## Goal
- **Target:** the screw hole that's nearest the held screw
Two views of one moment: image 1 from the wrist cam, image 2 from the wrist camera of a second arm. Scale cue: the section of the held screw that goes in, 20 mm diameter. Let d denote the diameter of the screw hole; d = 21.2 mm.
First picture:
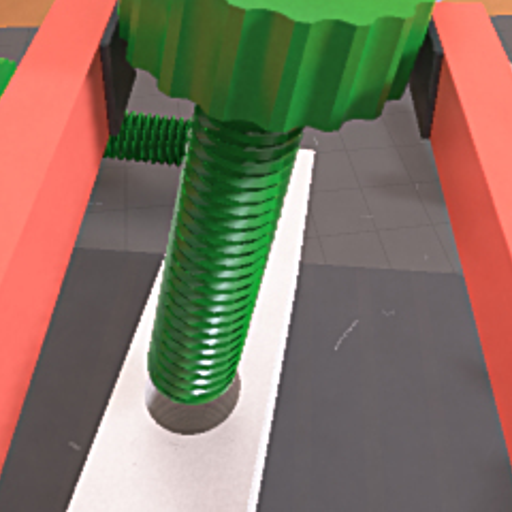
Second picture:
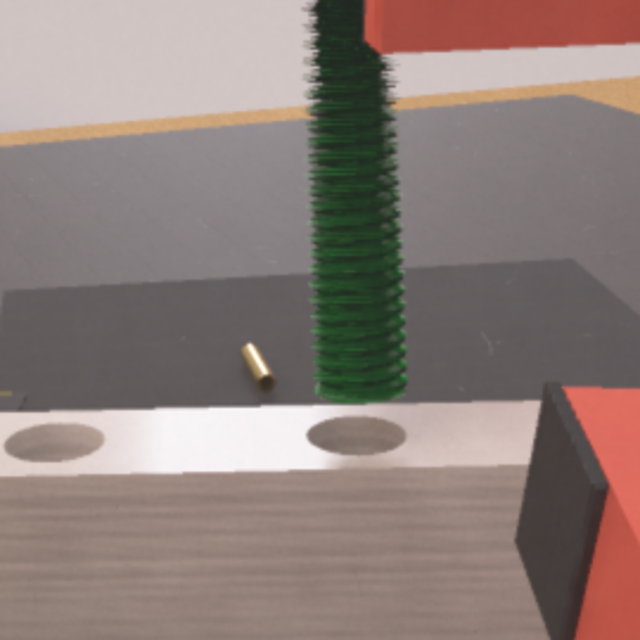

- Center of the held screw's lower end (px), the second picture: [360, 392]
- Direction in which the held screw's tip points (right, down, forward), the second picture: [0.05, 0.97, 0.25]
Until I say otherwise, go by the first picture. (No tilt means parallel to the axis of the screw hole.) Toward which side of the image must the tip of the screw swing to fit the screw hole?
Right
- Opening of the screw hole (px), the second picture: [356, 435]
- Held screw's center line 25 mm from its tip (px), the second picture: [357, 274]
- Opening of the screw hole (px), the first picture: [193, 387]
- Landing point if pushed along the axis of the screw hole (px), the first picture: [191, 391]
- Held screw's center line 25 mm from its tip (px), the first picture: [210, 285]
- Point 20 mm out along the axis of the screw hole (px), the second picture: [356, 345]
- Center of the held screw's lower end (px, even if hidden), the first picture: [192, 363]
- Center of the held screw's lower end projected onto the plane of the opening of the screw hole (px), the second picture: [360, 435]
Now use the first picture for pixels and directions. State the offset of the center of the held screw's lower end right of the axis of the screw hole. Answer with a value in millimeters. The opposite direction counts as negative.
-0.4
